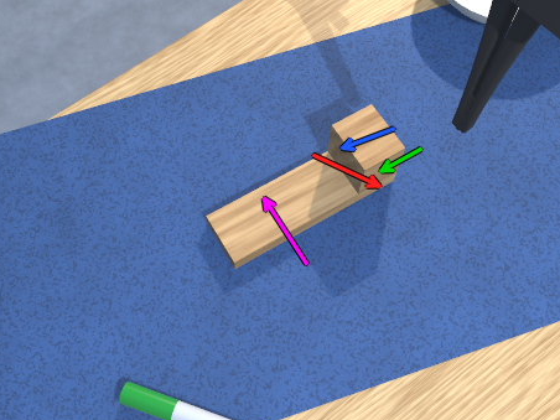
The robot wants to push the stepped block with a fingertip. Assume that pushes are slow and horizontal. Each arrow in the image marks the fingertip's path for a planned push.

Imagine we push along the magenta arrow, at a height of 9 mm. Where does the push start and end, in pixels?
From (306, 263) to (264, 199)

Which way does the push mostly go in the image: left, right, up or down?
up

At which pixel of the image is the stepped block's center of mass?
(327, 178)

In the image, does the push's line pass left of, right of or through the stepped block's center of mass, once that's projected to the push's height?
Left of it

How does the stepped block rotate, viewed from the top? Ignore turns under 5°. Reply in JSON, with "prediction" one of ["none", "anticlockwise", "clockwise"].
{"prediction": "clockwise"}
